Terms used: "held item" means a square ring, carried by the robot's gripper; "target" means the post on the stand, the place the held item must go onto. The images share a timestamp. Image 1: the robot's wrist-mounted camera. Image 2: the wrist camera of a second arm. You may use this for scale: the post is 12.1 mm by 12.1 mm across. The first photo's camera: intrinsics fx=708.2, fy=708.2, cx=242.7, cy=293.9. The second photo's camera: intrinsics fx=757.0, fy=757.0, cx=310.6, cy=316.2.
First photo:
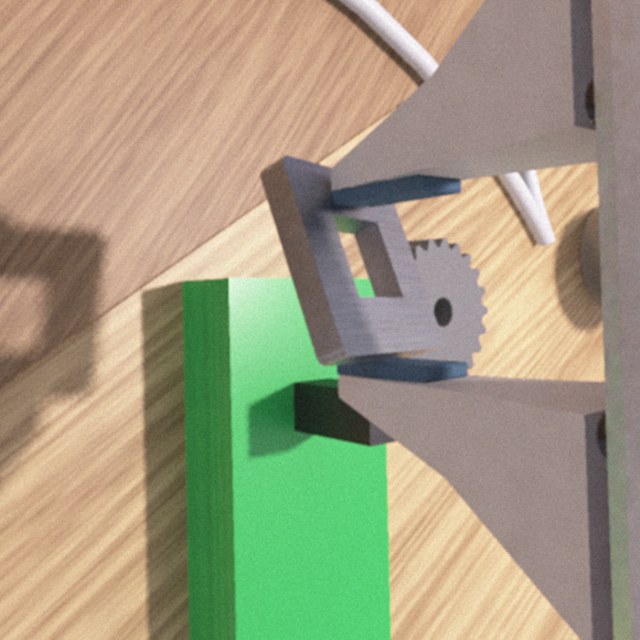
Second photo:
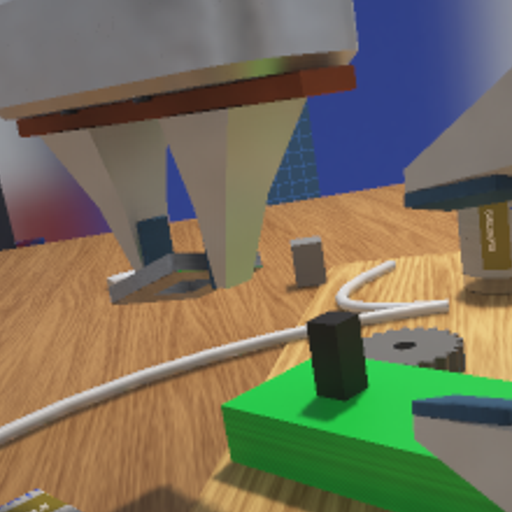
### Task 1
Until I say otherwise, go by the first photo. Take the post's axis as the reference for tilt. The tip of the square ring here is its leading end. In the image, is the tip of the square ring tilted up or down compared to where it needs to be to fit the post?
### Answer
down
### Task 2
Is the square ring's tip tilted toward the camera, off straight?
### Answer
Yes.
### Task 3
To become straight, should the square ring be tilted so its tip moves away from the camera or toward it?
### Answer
It should be tilted so its tip moves away from the camera.
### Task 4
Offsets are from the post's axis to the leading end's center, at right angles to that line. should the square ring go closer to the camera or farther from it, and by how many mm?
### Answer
farther from the camera, 32.1 mm
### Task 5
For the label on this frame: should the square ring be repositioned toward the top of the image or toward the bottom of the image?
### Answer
Bottom
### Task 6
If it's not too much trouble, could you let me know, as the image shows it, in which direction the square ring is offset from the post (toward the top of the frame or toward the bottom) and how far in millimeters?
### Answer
Toward the top of the frame, 28.7 mm
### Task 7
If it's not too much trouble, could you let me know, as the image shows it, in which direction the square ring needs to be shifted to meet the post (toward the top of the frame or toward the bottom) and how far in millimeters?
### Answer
Toward the bottom of the frame, 28.7 mm
